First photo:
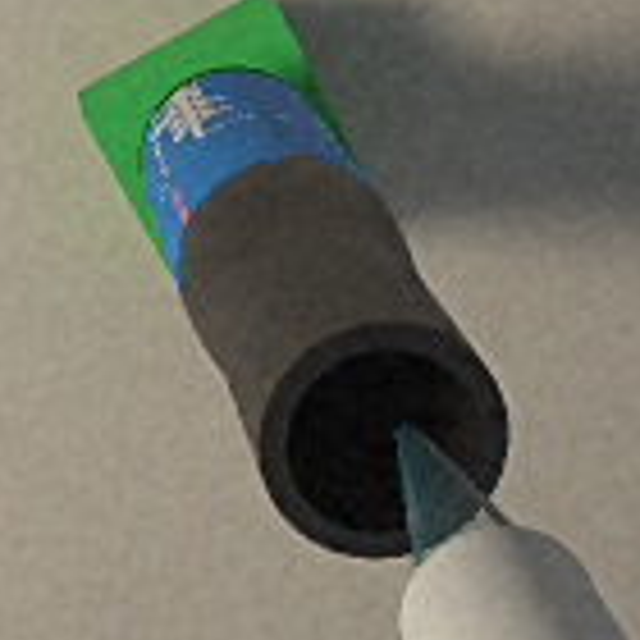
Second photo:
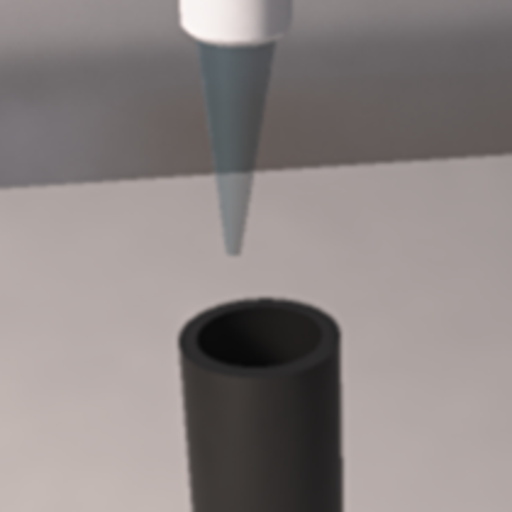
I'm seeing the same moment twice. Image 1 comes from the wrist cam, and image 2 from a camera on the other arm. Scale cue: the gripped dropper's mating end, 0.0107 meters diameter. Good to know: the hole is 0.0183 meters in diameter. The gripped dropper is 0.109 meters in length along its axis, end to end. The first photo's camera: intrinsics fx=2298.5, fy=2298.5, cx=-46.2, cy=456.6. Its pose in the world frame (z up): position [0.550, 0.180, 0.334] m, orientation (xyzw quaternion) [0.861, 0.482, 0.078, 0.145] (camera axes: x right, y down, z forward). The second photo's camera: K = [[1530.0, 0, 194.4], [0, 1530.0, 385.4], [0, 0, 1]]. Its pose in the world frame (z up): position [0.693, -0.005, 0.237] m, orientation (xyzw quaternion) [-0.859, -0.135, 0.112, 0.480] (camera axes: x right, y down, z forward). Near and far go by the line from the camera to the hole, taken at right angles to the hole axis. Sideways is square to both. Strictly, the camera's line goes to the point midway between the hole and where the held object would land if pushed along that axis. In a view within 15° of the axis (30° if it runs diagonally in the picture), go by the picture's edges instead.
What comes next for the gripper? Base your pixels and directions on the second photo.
Tilt the gripped dropper's tail end 3° left and 3° away from the camera, pivoting on its tip. Shift the gripped dropper 3.1 mm right and 3.6 mm towards the camera. Then slide it straight in.
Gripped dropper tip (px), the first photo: x=408, y=434
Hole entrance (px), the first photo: x=383, y=442
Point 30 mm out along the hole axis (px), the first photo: x=446, y=560
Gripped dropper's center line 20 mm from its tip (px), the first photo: x=456, y=531
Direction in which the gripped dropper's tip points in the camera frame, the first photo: [-0.01, -0.40, 0.92]
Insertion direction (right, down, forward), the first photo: [0.01, -0.33, 0.95]
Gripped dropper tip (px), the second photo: x=233, y=252
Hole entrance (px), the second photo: x=259, y=336
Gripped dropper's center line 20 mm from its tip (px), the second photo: x=235, y=122
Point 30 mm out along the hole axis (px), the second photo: x=249, y=141
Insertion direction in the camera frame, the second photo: [0.06, 0.86, 0.51]
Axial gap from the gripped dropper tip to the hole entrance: 11.8 mm
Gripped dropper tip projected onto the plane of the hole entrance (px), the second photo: x=237, y=325
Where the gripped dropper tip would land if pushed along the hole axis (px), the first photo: x=385, y=394
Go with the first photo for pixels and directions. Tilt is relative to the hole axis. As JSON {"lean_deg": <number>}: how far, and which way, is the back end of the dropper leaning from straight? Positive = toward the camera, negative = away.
{"lean_deg": -4}
